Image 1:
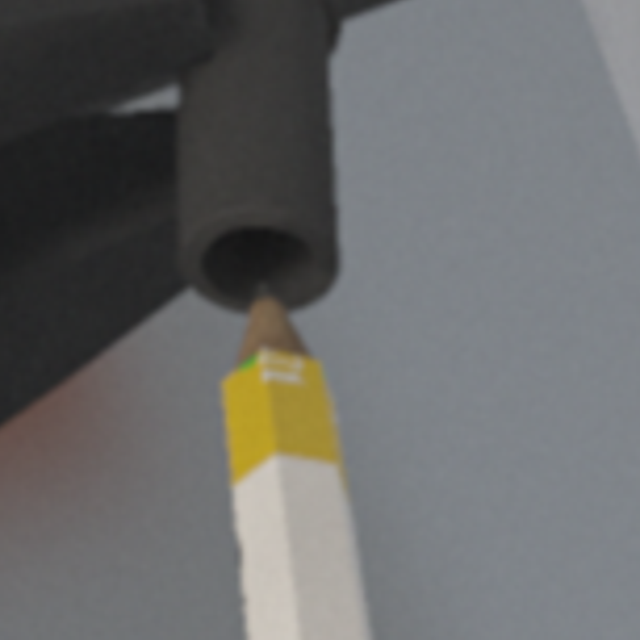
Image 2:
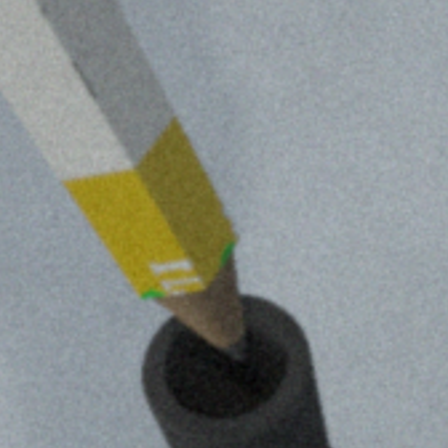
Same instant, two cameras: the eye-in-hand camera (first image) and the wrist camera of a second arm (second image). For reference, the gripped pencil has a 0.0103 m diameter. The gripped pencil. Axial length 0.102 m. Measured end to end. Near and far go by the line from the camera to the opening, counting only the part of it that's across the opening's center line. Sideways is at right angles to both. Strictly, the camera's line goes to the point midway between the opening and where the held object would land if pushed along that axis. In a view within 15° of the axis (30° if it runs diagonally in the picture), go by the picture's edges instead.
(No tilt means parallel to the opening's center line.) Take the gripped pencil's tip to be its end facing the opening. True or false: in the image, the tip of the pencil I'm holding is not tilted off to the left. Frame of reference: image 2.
True
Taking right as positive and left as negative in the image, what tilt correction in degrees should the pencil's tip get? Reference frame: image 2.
-8.1°
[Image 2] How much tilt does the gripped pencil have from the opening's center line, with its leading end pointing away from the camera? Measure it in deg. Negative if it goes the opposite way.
-8.9
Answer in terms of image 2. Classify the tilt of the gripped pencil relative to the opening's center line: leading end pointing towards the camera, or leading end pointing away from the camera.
towards
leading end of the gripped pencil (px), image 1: (265, 287)
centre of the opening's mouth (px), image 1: (260, 266)
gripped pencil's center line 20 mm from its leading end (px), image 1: (282, 423)
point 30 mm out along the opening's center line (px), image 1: (267, 523)
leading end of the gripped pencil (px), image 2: (241, 356)
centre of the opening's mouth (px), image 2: (226, 363)
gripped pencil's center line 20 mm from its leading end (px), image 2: (157, 214)
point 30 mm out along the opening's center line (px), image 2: (158, 163)
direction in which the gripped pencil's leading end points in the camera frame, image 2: [0.18, 0.59, 0.79]
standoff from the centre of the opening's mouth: 1.3 mm
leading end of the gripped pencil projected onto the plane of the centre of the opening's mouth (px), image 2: (243, 362)
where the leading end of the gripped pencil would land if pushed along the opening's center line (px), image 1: (264, 277)
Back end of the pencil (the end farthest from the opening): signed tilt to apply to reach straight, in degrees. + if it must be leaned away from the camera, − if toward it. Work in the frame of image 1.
11.5°
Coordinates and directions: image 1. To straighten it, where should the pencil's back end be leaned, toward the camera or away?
It should be leaned away from the camera.
